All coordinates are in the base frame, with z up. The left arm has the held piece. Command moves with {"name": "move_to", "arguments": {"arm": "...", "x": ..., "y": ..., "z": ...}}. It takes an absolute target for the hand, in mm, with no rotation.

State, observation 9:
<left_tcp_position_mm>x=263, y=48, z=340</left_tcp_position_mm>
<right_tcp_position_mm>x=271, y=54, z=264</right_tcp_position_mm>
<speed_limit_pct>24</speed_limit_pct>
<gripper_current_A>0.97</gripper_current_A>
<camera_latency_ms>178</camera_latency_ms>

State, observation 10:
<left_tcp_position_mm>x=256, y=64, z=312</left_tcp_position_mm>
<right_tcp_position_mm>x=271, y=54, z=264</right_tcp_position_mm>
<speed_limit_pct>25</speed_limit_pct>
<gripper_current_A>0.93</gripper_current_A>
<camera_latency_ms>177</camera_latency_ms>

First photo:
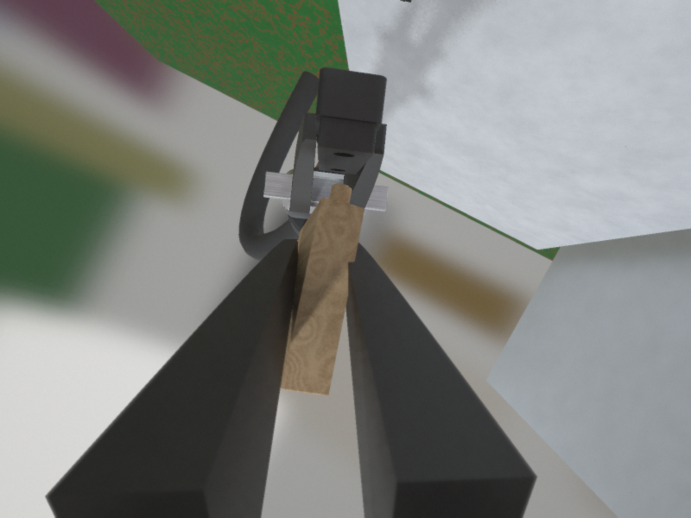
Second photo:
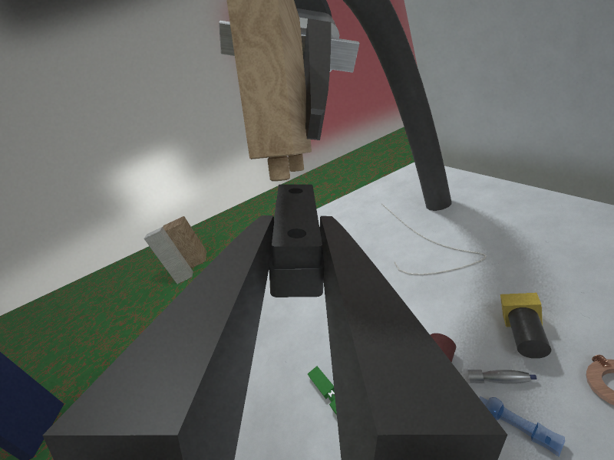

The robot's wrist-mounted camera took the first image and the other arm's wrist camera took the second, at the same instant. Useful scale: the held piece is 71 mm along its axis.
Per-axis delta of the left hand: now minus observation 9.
x=-7, y=16, z=-28
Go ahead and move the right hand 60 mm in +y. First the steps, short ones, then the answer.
Now at x=271, y=54, z=264
Move by x=0, y=60, z=0
x: 271 + 0 = 271
y: 54 + 60 = 114
z: 264 + 0 = 264
Answer: {"name": "move_to", "arguments": {"arm": "right", "x": 271, "y": 114, "z": 264}}
